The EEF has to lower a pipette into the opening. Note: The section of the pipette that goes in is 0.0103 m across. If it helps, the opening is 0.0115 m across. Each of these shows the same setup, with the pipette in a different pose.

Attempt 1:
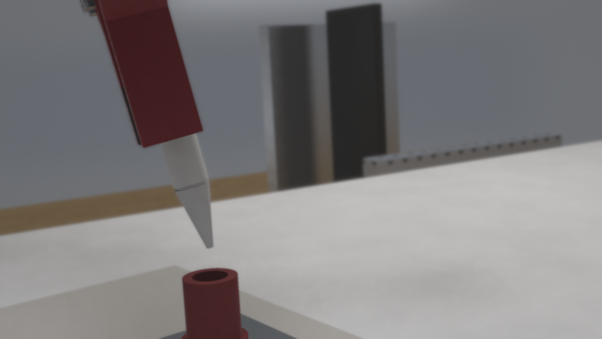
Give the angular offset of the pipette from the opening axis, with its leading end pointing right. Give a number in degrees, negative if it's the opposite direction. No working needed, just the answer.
12
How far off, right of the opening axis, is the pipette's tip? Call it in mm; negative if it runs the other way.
1
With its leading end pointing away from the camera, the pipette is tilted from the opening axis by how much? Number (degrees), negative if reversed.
-2
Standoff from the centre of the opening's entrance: 12 mm

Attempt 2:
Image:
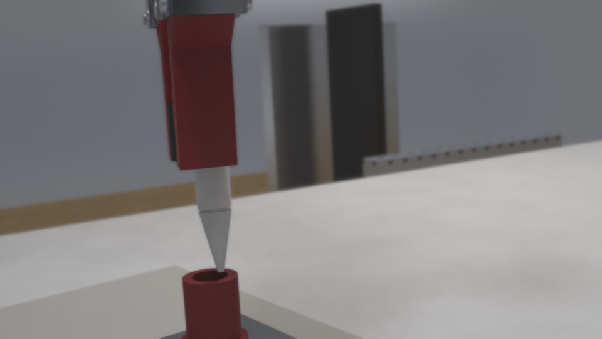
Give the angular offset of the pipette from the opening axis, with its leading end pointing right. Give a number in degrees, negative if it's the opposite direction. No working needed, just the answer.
1
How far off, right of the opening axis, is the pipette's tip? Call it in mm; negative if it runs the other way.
3
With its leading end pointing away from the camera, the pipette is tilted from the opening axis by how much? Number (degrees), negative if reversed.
-5
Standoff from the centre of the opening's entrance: 2 mm

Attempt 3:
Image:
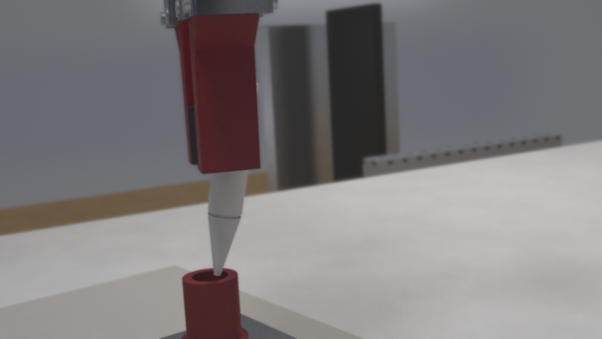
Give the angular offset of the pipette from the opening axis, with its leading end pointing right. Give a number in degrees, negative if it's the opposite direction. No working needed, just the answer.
-11
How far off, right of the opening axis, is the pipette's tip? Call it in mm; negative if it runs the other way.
2
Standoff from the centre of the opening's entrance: 2 mm
